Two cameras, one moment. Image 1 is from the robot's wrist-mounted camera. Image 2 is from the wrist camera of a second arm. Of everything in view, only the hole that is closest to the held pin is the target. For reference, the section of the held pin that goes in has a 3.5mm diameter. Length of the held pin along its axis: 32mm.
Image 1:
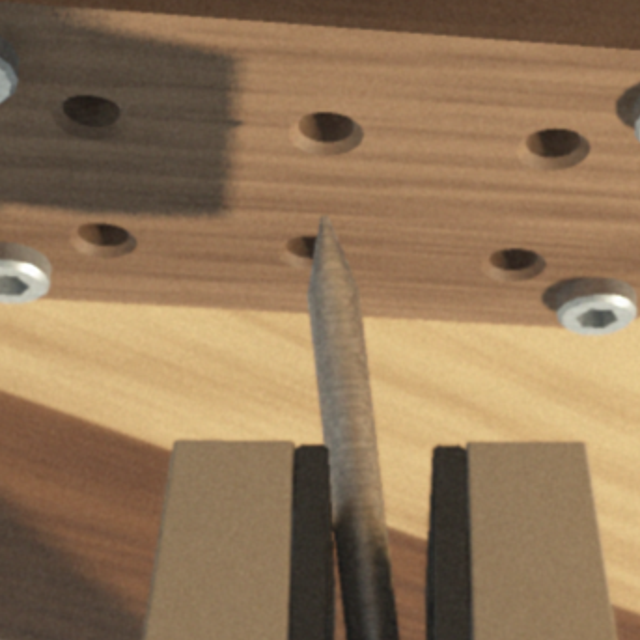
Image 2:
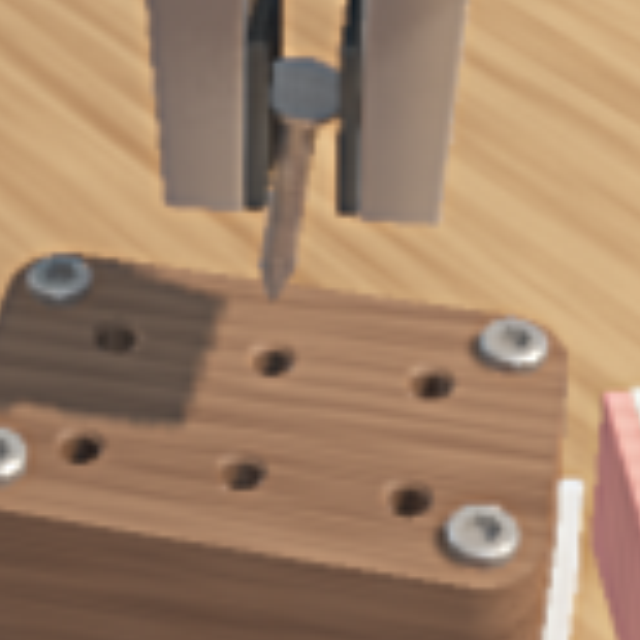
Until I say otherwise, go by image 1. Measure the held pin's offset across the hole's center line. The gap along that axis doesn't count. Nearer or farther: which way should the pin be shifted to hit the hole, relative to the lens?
Farther
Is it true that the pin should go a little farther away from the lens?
Yes
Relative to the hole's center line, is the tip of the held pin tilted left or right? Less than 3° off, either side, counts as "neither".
Left
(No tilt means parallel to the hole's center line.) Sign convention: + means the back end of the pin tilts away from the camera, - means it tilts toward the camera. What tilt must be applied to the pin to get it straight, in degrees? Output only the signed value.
-11
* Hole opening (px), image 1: (326, 134)
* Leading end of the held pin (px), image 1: (324, 216)
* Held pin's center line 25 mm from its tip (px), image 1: (366, 584)
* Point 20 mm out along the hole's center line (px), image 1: (323, 399)
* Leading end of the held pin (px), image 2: (271, 300)
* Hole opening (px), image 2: (271, 358)
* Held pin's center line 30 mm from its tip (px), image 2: (303, 100)
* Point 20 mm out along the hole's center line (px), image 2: (271, 199)
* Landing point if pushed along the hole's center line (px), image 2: (271, 353)
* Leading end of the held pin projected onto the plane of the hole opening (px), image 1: (325, 128)
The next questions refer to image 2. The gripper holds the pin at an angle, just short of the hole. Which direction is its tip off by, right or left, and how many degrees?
Left, 6 degrees
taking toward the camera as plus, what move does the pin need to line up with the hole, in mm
+1 mm
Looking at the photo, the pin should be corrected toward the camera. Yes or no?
Yes
